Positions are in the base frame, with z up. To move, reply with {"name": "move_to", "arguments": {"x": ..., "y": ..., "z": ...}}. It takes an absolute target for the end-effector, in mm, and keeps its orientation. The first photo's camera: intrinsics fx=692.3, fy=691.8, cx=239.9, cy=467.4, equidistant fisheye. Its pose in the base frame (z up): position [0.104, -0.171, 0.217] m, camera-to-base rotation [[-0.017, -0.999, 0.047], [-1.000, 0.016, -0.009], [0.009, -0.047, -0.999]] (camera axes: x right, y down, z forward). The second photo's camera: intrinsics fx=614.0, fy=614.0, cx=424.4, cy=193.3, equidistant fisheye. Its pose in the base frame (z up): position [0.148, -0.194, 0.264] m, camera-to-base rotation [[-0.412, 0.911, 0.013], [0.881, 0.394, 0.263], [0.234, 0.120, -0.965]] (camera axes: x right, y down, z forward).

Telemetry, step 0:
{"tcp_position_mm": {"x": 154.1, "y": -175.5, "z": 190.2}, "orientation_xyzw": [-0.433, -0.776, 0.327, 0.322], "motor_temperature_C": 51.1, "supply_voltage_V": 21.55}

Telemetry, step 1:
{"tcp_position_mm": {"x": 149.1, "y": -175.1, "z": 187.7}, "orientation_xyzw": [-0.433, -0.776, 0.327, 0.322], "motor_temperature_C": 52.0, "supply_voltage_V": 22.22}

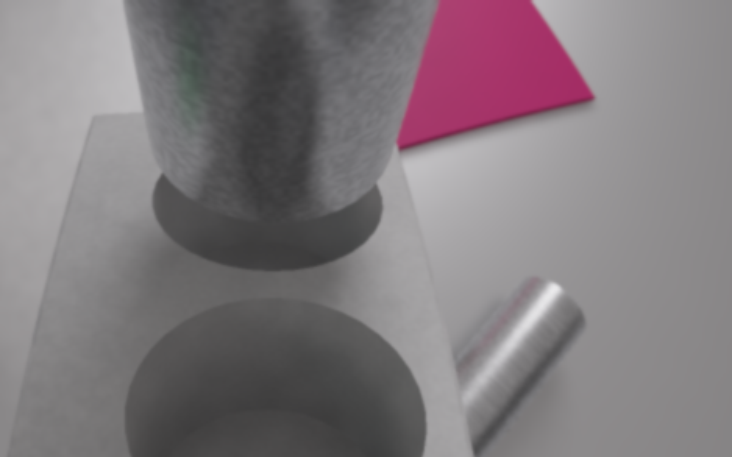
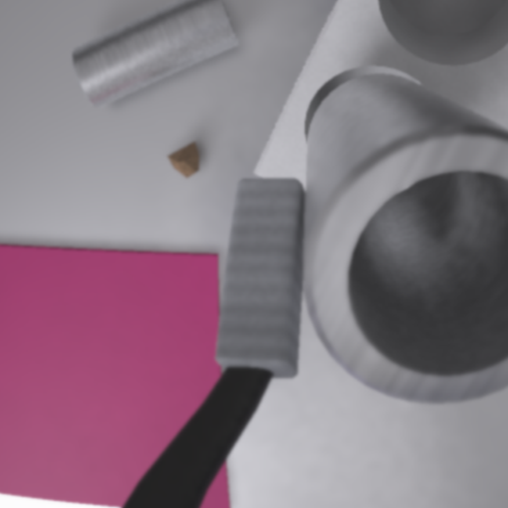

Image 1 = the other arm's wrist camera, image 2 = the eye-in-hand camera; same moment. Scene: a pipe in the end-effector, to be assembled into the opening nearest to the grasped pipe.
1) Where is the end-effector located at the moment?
{"x": 149.1, "y": -175.1, "z": 187.7}
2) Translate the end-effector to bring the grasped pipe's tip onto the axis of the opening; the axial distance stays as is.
{"name": "move_to", "arguments": {"x": 152.7, "y": -175.2, "z": 185.8}}
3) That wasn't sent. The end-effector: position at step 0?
{"x": 154.1, "y": -175.5, "z": 190.2}
